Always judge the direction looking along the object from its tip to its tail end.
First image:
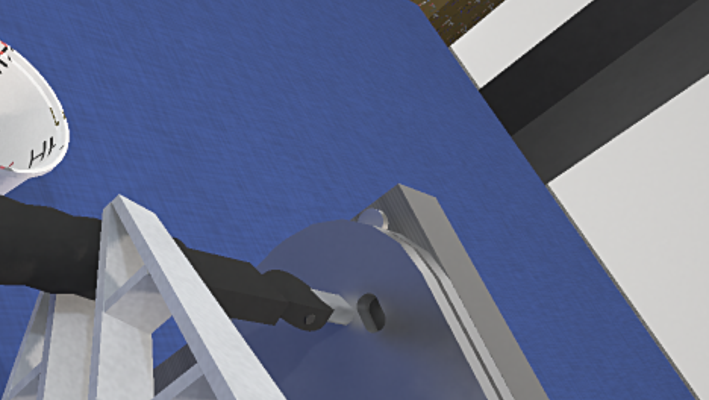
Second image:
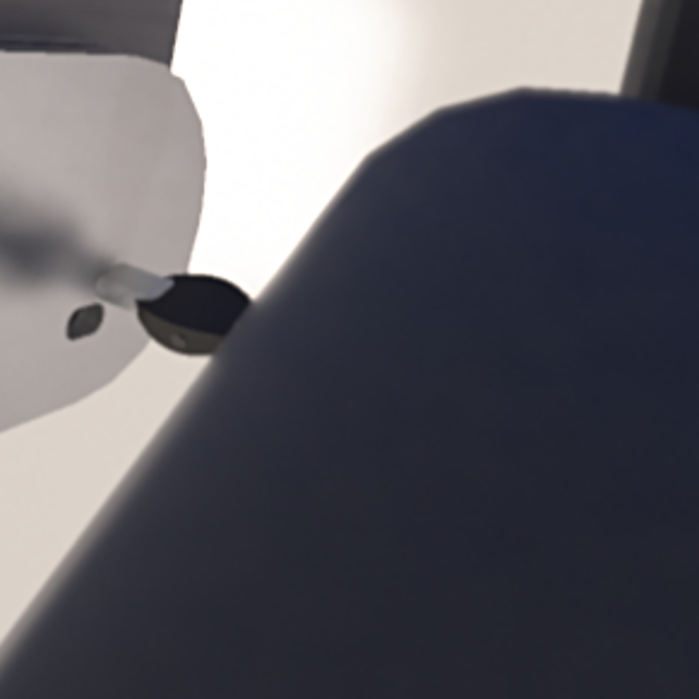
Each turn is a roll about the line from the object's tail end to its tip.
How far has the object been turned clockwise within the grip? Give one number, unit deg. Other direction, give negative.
21
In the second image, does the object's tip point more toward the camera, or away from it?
away
